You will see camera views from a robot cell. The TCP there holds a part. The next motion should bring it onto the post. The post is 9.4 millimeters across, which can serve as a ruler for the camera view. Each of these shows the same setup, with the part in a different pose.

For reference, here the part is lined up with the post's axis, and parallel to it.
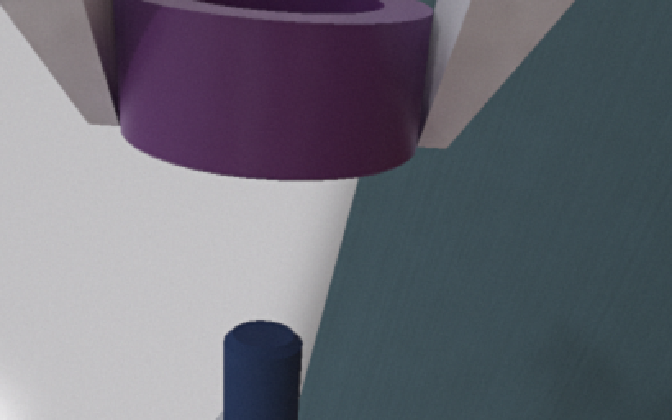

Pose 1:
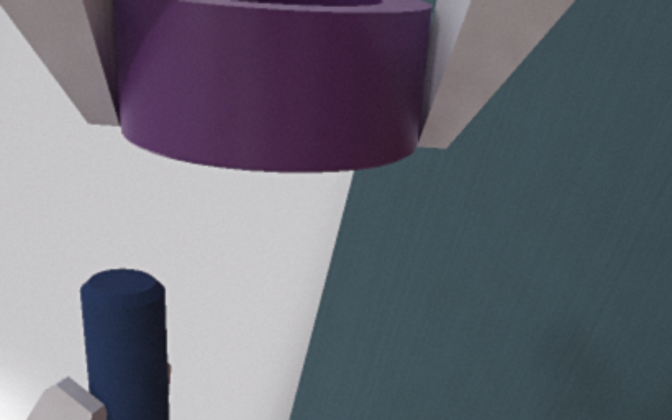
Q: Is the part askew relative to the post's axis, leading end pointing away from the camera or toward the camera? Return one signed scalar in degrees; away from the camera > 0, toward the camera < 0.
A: -3
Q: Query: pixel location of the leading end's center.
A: (271,136)
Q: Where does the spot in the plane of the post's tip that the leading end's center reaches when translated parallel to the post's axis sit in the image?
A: (265,287)
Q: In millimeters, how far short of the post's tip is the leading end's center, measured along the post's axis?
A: 16.4 mm

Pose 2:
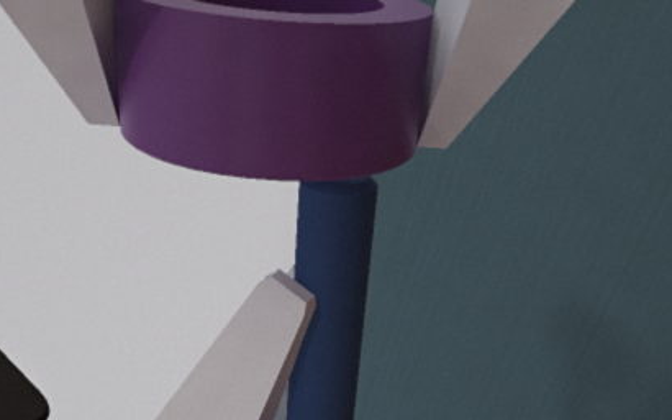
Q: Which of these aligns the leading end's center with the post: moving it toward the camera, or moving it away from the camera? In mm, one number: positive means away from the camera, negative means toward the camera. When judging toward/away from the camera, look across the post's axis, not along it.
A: 10.8
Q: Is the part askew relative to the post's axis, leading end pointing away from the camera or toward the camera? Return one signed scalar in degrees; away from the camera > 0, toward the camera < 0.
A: 0
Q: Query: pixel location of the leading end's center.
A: (270,137)
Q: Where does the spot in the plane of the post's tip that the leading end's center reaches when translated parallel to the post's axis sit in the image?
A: (268,197)
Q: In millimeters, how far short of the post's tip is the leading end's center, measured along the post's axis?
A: 6.2 mm

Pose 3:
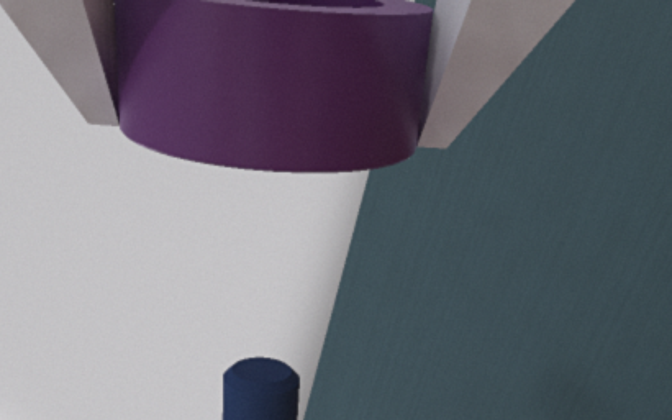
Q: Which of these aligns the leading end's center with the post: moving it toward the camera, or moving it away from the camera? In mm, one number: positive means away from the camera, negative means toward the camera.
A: 1.9
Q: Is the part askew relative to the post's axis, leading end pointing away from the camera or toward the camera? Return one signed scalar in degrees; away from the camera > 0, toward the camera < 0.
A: 0
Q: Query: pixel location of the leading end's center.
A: (270,136)
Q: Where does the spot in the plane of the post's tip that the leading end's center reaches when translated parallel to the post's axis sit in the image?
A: (261,376)
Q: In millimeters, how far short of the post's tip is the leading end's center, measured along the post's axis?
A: 27.2 mm

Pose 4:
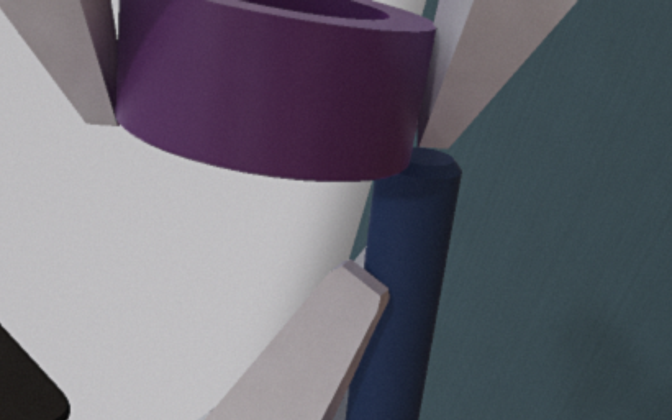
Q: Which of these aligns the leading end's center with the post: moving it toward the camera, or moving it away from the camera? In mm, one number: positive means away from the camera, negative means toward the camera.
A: 3.9
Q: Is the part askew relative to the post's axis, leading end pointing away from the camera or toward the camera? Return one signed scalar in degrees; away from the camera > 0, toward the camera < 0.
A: -1
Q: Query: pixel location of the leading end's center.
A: (265,136)
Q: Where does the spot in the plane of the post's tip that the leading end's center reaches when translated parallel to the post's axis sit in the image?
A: (265,148)
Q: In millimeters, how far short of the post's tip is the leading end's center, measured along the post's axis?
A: 1.2 mm

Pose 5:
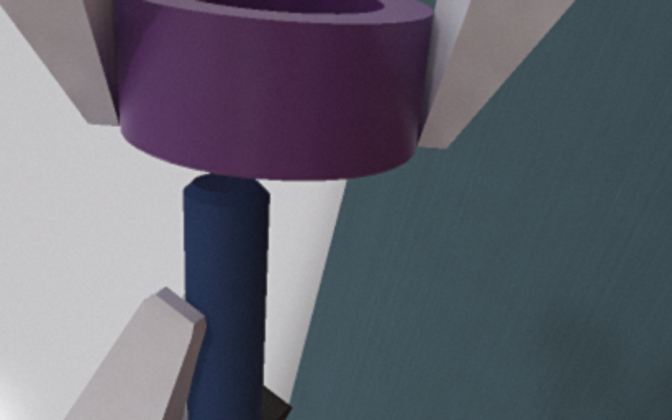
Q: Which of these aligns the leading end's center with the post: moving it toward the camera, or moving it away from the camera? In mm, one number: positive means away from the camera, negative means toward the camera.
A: 1.4
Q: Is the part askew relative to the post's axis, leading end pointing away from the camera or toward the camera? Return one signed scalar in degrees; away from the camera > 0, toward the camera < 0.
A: 0
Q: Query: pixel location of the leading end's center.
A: (270,137)
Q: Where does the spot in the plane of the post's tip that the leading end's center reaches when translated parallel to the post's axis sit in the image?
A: (268,189)
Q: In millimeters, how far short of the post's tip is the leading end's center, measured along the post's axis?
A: 5.3 mm

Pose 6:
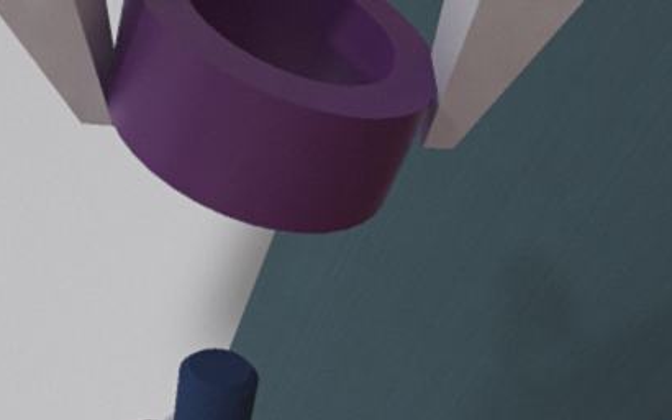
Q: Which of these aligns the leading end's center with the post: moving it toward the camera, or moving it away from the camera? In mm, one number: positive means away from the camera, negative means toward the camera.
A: -6.8
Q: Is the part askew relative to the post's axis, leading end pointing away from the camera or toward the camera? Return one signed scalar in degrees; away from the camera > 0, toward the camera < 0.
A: 8
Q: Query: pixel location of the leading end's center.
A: (253,137)
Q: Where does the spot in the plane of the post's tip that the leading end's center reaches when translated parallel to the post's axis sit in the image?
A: (224,333)
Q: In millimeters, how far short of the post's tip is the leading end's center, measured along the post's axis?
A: 24.7 mm

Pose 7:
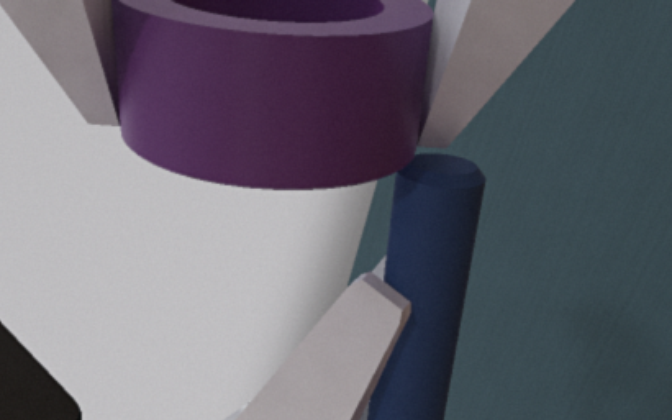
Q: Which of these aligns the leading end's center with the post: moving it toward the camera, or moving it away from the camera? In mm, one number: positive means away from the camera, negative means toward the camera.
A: -0.6
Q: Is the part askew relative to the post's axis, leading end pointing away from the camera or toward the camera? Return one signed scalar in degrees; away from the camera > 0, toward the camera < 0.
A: 3
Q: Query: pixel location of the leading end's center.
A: (270,137)
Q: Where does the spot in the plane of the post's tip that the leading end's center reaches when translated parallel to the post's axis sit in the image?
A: (270,145)
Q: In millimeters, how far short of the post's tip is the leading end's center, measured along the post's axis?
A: 0.8 mm
